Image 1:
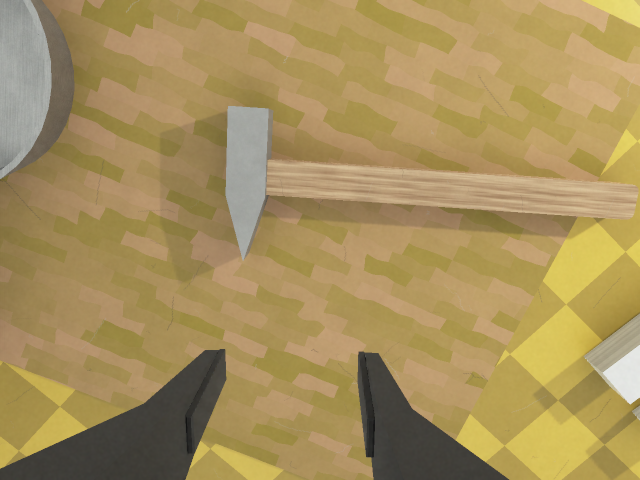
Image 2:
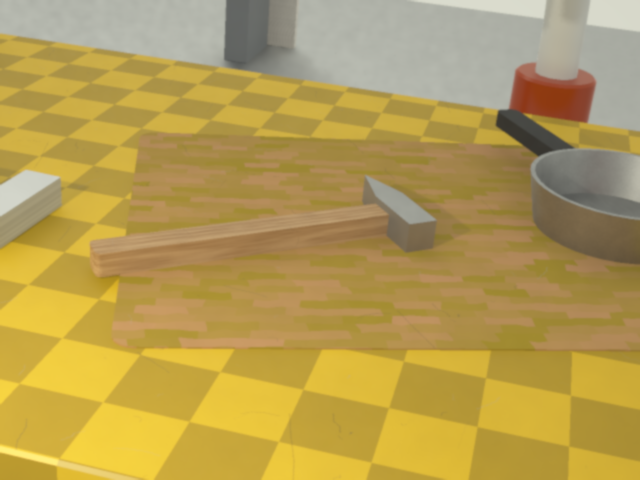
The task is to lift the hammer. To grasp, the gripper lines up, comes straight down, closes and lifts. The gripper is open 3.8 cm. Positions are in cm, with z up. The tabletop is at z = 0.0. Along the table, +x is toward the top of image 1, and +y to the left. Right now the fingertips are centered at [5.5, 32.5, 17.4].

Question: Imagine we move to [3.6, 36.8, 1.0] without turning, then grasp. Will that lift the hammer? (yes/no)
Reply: no

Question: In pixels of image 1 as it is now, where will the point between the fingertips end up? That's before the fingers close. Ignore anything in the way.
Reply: [242, 272]

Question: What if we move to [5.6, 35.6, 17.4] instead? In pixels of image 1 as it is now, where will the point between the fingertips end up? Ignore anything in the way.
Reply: [183, 359]

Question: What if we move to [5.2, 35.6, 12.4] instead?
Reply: [221, 311]

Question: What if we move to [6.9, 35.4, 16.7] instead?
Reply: [195, 309]

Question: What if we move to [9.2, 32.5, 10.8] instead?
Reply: [303, 205]

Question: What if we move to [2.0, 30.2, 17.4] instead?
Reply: [368, 473]

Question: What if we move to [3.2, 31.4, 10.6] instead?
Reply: [328, 342]

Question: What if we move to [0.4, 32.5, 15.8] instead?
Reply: [297, 478]

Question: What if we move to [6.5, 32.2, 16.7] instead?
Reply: [303, 322]
